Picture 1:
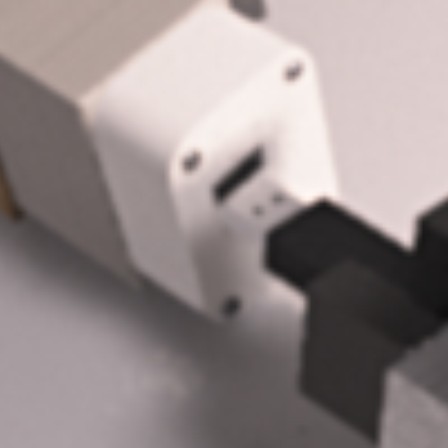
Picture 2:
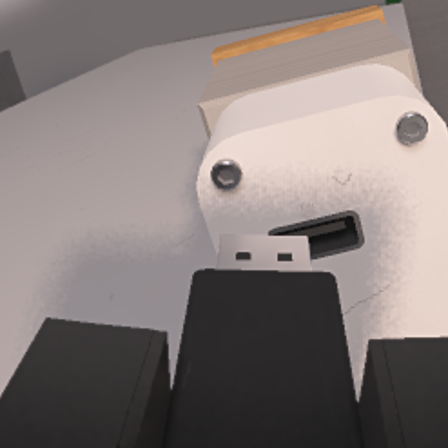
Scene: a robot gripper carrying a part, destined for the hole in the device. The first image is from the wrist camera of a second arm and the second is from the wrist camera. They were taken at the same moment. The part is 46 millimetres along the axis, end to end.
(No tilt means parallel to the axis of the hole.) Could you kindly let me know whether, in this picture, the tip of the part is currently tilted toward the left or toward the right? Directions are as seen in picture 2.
The tip is tilted toward the left.
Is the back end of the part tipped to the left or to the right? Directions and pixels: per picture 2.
right
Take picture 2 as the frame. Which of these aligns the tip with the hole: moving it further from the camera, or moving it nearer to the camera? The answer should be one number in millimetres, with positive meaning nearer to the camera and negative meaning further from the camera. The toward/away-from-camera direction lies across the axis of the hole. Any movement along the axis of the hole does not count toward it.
-3.6
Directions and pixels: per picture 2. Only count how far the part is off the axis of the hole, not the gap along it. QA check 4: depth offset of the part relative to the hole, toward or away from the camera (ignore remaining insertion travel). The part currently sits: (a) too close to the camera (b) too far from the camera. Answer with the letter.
a
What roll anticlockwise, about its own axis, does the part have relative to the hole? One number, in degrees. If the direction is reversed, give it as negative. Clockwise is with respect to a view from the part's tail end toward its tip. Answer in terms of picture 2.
-17
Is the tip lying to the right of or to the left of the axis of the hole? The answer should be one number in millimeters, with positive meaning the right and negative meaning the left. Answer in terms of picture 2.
-7.6
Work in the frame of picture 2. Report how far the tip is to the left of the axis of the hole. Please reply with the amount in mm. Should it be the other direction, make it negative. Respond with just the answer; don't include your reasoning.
7.6
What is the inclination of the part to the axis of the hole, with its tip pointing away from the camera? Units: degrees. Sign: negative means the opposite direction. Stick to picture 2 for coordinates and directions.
-3
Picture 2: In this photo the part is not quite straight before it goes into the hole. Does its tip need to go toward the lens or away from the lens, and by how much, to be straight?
Away from the lens, 3°
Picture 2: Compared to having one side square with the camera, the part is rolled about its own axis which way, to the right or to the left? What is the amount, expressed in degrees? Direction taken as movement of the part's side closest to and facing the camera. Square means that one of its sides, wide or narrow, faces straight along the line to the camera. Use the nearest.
1 degree right
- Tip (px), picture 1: (244, 199)
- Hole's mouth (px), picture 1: (238, 175)
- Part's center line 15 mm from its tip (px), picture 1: (304, 238)
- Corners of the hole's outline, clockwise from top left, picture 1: (213, 187), (259, 145), (263, 164), (218, 205)
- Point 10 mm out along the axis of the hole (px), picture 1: (276, 198)
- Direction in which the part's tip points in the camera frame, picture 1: [-0.79, -0.46, 0.40]
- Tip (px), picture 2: (263, 248)
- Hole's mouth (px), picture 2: (316, 239)
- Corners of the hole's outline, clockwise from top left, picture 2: (271, 233), (353, 214), (360, 243), (280, 262)
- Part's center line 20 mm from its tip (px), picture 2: (263, 342)
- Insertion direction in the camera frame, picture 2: [0.05, -0.26, 0.97]
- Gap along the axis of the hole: 8.9 mm
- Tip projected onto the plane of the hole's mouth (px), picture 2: (265, 219)
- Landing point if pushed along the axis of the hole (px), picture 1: (210, 178)
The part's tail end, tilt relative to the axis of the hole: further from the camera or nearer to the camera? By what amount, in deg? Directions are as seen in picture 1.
3 degrees further
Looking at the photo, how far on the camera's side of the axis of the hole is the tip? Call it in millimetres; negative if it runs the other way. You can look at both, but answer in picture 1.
7.7
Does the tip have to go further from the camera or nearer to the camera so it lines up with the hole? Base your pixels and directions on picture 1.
Further
